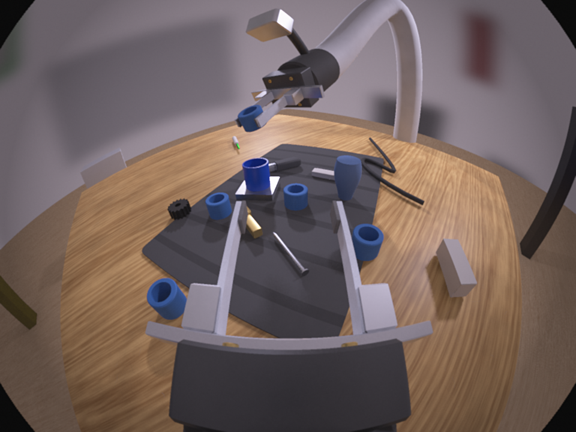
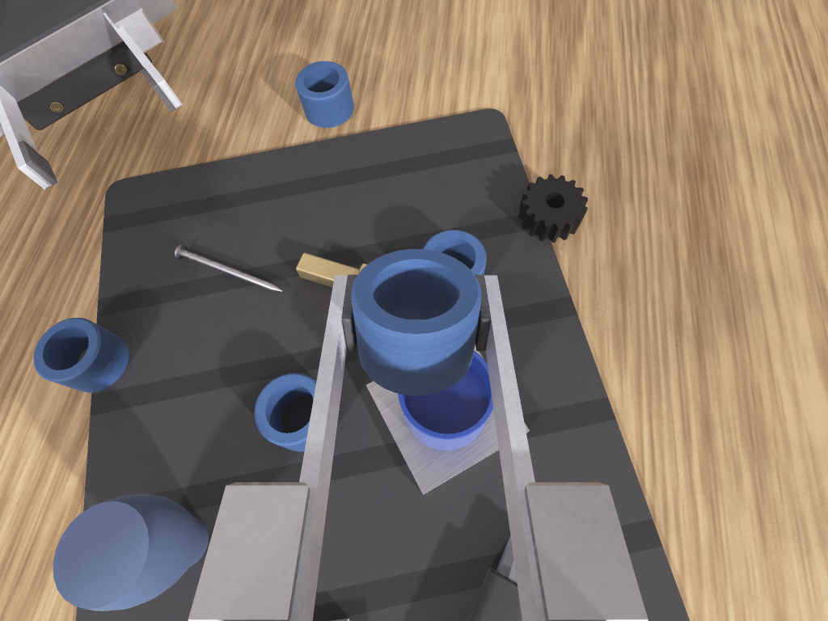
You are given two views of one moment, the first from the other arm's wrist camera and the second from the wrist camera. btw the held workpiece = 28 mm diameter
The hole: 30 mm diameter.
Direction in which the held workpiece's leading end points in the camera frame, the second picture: [0.00, 0.69, 0.72]
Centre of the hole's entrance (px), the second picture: x=446, y=388
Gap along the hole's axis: 48 mm
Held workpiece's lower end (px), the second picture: x=415, y=347
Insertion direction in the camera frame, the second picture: [0.05, 0.39, 0.92]
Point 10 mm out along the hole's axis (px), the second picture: x=447, y=381
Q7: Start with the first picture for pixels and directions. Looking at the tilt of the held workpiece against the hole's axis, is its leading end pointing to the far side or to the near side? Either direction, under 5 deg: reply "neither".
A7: Far side
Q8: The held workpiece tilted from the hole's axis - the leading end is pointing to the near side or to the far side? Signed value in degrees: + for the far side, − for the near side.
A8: 13
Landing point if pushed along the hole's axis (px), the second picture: x=422, y=392
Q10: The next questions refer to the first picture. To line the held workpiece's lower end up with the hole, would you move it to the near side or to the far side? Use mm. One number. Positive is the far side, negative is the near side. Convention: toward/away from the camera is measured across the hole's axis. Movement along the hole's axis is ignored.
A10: 5
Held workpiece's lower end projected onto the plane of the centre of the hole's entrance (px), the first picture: x=260, y=163
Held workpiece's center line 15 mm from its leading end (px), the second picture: x=416, y=304
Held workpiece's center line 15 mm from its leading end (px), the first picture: x=250, y=114
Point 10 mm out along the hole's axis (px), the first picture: x=254, y=155
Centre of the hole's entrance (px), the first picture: x=255, y=162
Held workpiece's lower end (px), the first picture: x=255, y=125
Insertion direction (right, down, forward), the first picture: [0.05, 0.79, 0.61]
